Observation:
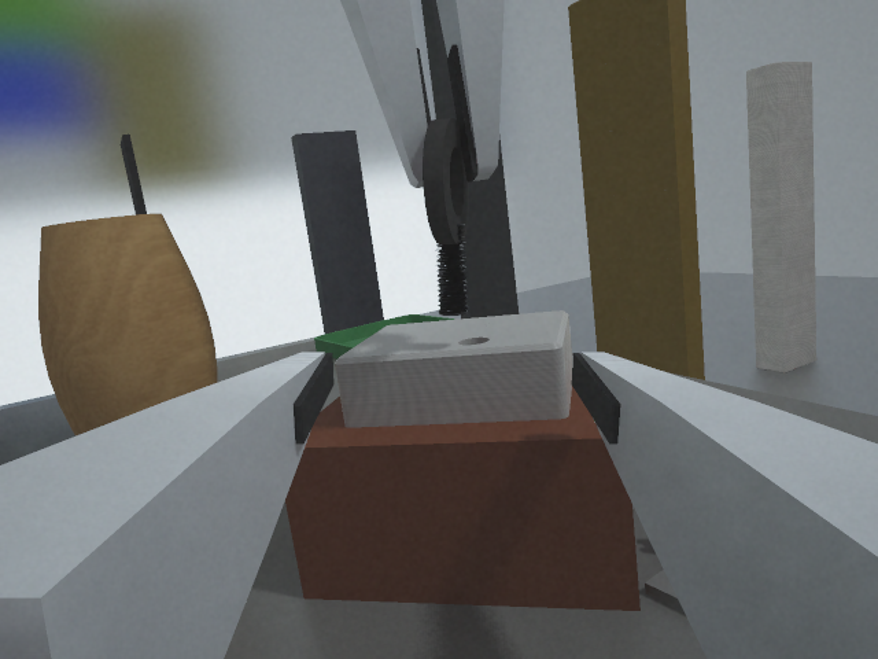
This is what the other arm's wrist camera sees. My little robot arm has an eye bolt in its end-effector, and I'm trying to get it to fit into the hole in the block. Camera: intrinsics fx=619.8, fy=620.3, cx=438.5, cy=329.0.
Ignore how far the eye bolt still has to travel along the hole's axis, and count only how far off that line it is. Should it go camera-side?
No.
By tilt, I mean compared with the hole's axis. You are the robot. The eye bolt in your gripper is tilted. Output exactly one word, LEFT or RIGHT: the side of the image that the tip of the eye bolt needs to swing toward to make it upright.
RIGHT
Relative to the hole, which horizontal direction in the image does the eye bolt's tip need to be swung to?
Right
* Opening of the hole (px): (473, 341)
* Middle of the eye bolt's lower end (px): (453, 313)
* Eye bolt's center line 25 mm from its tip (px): (450, 235)
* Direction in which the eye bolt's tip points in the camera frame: [0.05, 0.98, 0.18]
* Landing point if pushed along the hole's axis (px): (457, 346)
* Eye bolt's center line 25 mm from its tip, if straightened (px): (443, 236)
